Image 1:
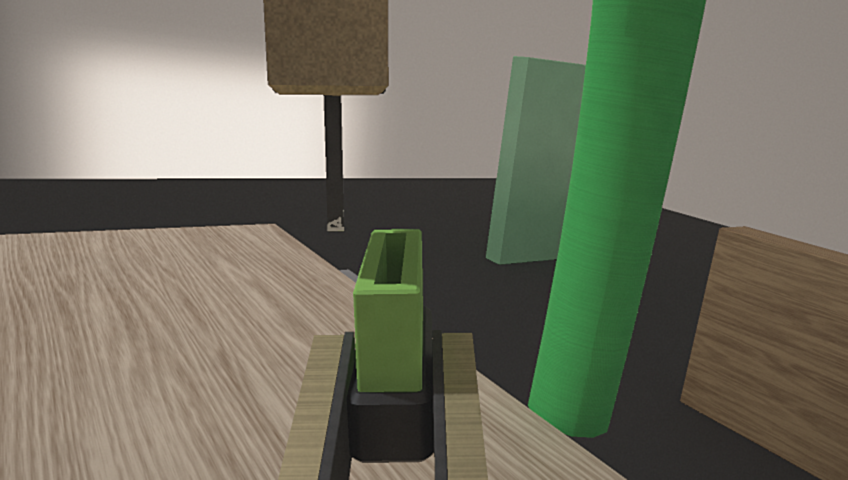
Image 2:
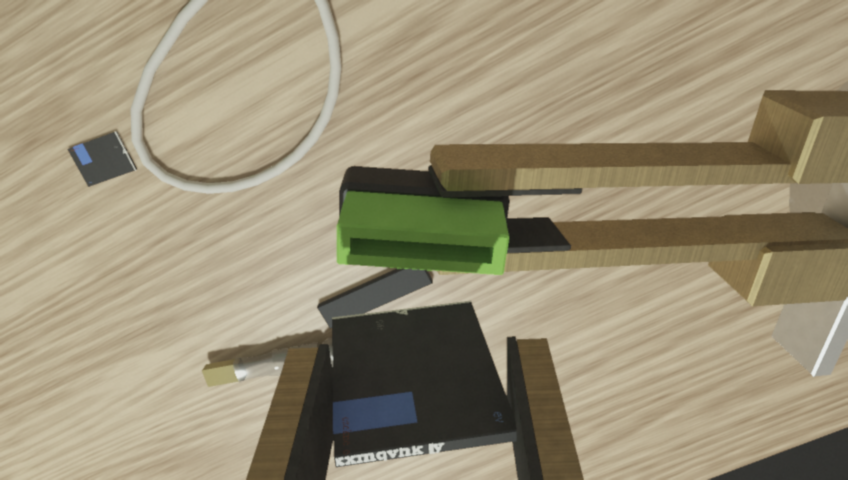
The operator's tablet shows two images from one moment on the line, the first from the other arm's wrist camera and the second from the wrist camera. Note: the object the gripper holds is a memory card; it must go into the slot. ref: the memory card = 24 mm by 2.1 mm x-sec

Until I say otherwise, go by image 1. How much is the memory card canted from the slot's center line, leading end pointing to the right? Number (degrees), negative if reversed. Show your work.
Leading end at (336,199)
10 mm back along its center line: (334,132)
If it were straight, that would be at (332,130)
The difference has a component of 2.3 px to the right
At about 7.14 px/mm, that's 2.3 / 7.14 = 0.3 mm
Its back end leans asin(0.3 / 10) = 2° that way, so its leading end points to the left
Answer: -2
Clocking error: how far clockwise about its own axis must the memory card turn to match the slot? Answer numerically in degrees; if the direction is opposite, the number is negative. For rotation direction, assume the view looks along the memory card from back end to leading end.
7
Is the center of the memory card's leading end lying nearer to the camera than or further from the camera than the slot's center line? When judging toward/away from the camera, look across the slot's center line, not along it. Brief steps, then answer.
Image 1: leading end at (336,199), slot at (392,255)
Image 2: leading end at (402,313), slot at (421,250)
Let g be the gap along the axis, d the offset away from image 1's camera, and s the offset to the right in image 1
s ≈ -7.8 mm
In image 1 it looks 8.5 mm out along the axis: 0.96 g + 0.29 d + 0.01 s = 8.5
In image 2 it looks -2.7 mm across the axis (right is positive): -1.0 d - 0.08 s = -2.7
Solving: g = 7.9 mm, d = 3.3 mm
Answer: further
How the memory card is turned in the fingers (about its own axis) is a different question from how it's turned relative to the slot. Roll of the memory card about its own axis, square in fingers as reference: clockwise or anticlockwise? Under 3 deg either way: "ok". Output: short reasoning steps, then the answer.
Across its leading end, its midline runs from (329,199) to (343,199)
Square in the fingers, that would run from (329,199) to (343,199)
So it's rolled about 0°
Answer: ok
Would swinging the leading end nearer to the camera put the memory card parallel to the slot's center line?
yes
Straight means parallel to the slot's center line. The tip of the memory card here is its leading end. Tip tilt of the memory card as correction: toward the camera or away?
As correction, the tip should be tilted 9° toward the camera.
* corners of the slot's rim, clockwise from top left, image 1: (385,232), (406,232), (400,284), (373,284)
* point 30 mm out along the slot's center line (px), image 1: (385,40)
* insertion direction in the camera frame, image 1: [0.02, 0.96, 0.27]
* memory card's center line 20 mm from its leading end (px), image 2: (416,388)
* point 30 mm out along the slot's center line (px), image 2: (415,360)
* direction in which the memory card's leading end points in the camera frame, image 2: [-0.14, -0.45, 0.88]
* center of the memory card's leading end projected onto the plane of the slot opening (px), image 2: (404,288)
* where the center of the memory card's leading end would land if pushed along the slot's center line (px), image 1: (339,251)
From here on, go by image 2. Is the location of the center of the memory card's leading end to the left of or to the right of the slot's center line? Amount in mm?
2.5 mm left
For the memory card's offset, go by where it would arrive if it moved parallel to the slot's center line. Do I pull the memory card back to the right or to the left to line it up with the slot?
right
